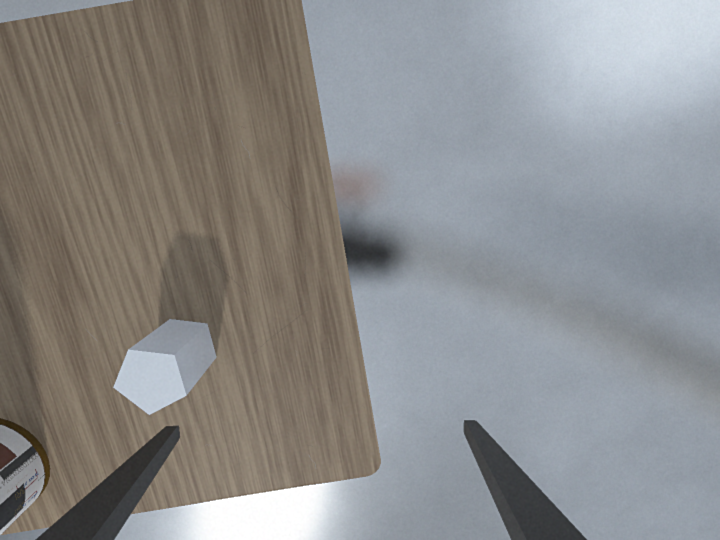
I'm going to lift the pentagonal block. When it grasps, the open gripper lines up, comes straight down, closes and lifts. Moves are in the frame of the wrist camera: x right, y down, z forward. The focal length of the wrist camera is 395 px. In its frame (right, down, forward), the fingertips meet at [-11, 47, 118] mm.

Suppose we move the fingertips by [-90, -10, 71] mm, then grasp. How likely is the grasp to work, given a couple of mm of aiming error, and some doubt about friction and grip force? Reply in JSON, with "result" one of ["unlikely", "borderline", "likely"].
{"result": "unlikely"}

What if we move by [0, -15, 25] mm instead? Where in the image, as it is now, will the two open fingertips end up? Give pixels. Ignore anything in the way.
[211, 362] and [445, 358]

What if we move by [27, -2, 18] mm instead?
[282, 403] and [527, 399]
